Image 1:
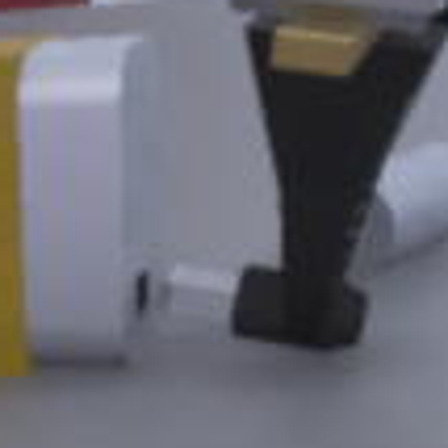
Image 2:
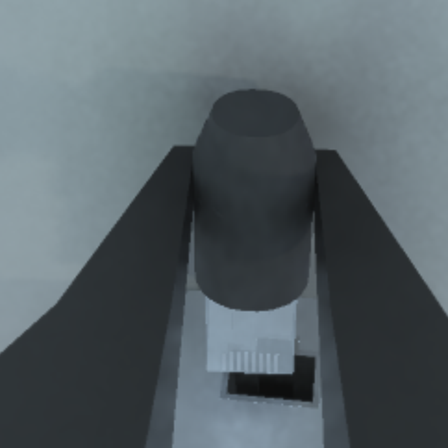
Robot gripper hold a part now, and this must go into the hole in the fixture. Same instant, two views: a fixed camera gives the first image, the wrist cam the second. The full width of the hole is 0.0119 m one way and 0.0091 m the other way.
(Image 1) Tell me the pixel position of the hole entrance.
[141, 291]
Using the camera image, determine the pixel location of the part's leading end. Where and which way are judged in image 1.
[166, 288]
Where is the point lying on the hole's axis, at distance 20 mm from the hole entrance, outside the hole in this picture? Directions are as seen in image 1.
[239, 290]
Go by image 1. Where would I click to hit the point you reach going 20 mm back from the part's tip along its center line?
[263, 303]
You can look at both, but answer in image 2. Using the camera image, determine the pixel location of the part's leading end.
[249, 354]
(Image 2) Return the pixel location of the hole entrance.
[271, 375]
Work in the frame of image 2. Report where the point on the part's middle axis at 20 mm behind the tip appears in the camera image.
[252, 243]
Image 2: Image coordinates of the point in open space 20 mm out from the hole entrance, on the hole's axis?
[268, 287]
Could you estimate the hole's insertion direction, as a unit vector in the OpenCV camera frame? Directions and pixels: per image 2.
[0.06, 0.80, 0.60]
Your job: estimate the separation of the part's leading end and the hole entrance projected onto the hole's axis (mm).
4.6
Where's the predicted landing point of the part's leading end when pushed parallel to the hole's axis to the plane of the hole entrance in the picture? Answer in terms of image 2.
[251, 373]
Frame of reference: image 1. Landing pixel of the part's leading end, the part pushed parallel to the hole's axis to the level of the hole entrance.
[144, 288]
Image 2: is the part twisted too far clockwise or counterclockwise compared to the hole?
counterclockwise
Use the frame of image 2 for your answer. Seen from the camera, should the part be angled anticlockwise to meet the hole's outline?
No
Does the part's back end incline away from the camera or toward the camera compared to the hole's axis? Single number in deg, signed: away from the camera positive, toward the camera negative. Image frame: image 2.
9
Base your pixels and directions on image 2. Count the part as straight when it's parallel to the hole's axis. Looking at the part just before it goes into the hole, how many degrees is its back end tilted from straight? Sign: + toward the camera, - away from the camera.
-9°
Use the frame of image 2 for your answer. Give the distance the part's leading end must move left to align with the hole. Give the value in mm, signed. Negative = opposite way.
-2.9
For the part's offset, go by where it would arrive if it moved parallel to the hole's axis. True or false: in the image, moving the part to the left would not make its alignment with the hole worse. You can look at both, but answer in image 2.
False
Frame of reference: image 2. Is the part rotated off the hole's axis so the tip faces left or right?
left
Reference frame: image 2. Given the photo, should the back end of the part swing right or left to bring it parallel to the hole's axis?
left
